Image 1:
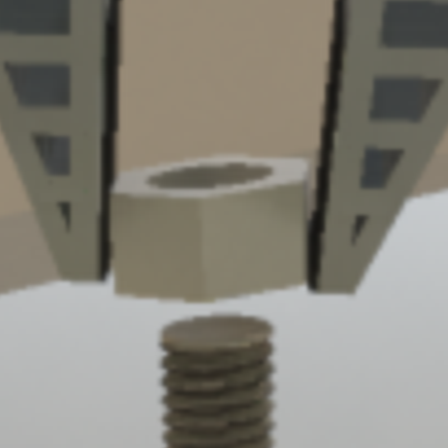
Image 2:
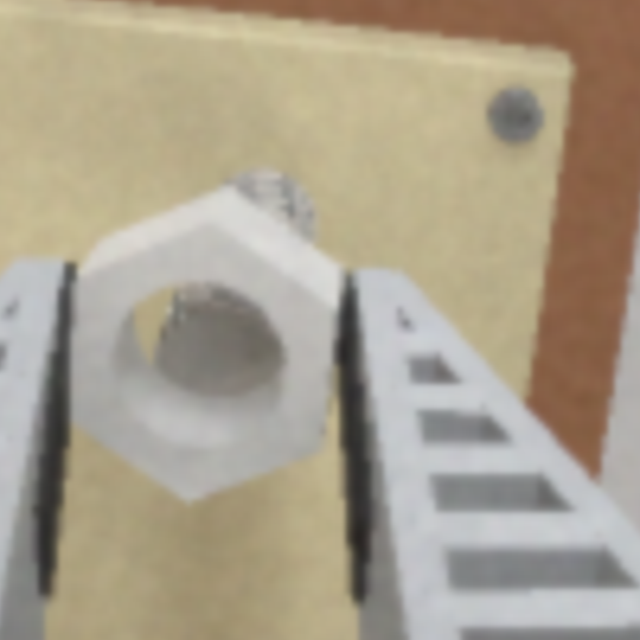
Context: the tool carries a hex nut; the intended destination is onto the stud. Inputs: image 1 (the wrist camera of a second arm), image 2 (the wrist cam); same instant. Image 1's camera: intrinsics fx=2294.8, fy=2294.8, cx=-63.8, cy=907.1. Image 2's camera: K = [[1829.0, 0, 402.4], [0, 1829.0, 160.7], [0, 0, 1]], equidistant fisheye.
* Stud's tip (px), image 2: x=222, y=374
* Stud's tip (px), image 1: x=216, y=327
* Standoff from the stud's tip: 3.6 mm
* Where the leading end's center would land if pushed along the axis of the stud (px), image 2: x=220, y=307
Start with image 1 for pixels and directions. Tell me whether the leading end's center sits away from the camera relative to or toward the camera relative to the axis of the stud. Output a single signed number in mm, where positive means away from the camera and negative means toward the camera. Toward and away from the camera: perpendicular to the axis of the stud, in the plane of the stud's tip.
5.8
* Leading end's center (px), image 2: x=215, y=321
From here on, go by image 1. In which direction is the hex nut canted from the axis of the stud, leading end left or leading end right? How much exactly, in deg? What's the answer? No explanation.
1° right
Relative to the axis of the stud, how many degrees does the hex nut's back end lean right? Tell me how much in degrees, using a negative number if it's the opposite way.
-1
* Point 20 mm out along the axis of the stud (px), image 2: x=197, y=470
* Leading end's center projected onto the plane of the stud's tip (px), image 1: x=214, y=314
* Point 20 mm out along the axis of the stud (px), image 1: x=213, y=120
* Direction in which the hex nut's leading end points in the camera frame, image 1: [0.10, 0.88, 0.46]
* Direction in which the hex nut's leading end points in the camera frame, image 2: [0.02, -0.24, 0.97]
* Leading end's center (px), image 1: x=214, y=278
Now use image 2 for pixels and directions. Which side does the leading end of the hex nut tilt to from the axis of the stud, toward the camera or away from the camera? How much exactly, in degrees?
1° toward
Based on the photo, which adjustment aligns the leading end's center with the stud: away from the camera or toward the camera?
Away
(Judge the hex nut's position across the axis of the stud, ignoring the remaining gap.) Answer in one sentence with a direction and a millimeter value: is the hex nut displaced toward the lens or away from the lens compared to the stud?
It is displaced 5.5 mm toward the lens.
